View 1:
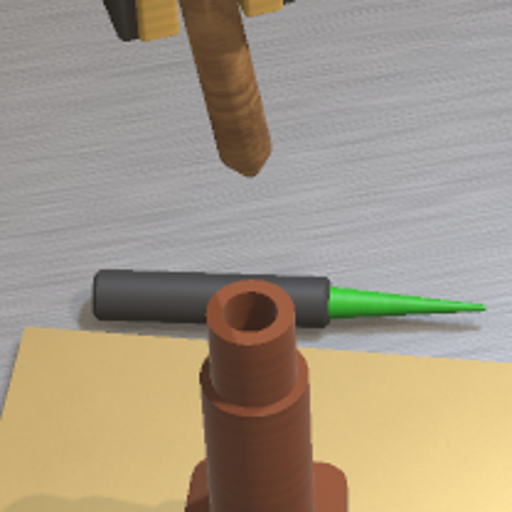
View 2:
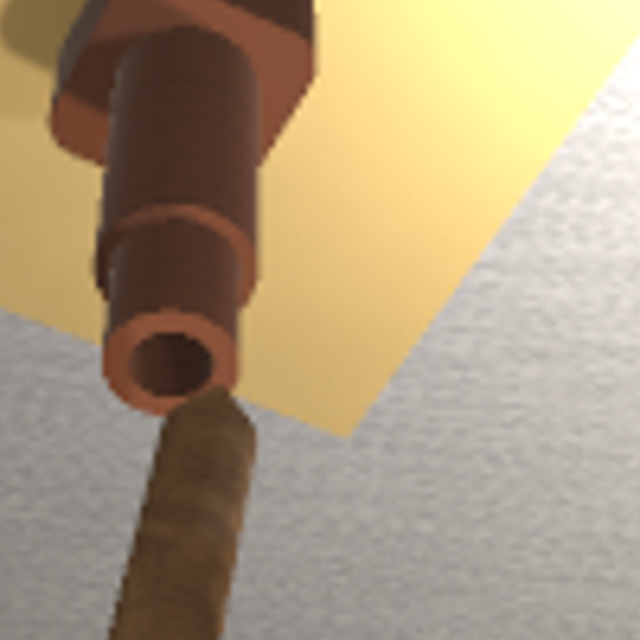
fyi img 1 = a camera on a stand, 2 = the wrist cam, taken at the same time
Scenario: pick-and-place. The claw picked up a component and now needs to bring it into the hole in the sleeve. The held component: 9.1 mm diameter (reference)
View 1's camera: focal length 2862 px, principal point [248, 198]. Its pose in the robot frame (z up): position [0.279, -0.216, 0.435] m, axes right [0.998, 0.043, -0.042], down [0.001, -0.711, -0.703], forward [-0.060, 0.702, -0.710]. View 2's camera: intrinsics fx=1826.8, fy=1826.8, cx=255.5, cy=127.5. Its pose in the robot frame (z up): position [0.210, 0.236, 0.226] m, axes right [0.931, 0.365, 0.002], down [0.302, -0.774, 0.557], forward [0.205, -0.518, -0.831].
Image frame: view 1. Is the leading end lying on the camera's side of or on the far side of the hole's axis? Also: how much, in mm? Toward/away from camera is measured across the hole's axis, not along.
Far side, 14.2 mm
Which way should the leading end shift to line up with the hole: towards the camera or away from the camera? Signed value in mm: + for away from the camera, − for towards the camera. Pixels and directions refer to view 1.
-14.2
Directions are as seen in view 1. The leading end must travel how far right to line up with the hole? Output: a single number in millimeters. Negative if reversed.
-1.5
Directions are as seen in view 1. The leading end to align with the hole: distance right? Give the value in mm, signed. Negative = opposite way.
-1.5
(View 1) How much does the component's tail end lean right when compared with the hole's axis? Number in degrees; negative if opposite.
-7
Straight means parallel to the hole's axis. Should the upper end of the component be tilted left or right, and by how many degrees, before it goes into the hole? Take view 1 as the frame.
Right, 7 degrees
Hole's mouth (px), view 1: [250, 312]
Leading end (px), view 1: [250, 171]
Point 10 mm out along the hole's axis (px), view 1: [247, 271]
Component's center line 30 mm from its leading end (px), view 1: [219, 48]
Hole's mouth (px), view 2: [171, 365]
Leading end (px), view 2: [218, 396]
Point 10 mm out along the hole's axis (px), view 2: [167, 430]
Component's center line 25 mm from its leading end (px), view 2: [173, 599]
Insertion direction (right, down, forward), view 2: [0.00, -0.56, 0.83]
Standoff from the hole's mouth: 19.5 mm
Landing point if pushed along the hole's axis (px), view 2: [221, 268]
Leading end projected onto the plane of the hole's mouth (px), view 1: [255, 251]
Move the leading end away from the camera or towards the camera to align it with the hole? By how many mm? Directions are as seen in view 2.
Away, 13.5 mm
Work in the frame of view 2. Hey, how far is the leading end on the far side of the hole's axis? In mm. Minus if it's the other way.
-13.5
